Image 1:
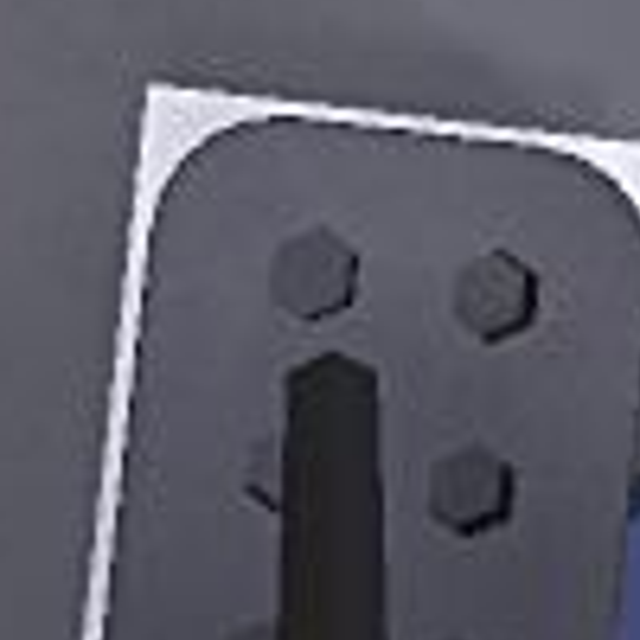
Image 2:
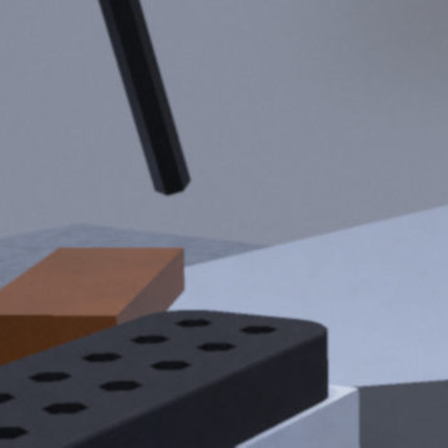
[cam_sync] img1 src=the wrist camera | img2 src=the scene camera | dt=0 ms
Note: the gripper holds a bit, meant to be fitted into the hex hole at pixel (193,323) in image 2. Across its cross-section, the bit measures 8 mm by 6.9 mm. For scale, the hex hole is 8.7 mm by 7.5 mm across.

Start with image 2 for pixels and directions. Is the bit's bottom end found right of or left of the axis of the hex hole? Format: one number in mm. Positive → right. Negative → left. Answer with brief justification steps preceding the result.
Tip at [173, 187], hex hole at [193, 323]
Gap along the axis ≈ 31.1 mm
Pushed straight in, it lands at [177, 330]
Its miss has a component of 16.9 px left
Scale that way ≈ 4.61 px/mm
Offset = 16.9 / 4.61 = 3.7 mm
=> -3.7

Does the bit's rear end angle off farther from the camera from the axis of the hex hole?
No

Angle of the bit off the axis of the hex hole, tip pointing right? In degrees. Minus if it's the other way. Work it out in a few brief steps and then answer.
Tip at [173, 187]
30 mm back along its center line: [137, 63]
If it were straight, that would be at [170, 46]
The difference has a component of 32.5 px left
At about 4.82 px/mm, that's 32.5 / 4.82 = 6.7 mm
Its rear end leans asin(6.7 / 30) = 13° that way, so its tip points right
=> 13

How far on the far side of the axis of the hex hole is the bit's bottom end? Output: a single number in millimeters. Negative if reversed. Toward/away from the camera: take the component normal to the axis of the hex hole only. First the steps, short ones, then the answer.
Tip at [173, 187], hex hole at [193, 323]
Gap along the axis ≈ 31.1 mm
Pushed straight in, it lands at [177, 330]
Its miss has a component of 7.0 px closer to the camera
Scale that way ≈ 0.99 px/mm
Offset = 7.0 / 0.99 = 7.1 mm
=> -7.1
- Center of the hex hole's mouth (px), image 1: [313, 275]
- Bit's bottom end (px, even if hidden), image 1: [332, 392]
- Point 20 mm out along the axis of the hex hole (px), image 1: [326, 282]
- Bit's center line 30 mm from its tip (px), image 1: [332, 615]
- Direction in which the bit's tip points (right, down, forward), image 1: [0.00, -0.43, 0.90]
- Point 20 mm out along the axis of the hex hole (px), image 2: [191, 233]
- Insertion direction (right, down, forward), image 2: [0.01, 0.99, 0.11]
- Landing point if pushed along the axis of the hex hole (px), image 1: [310, 364]
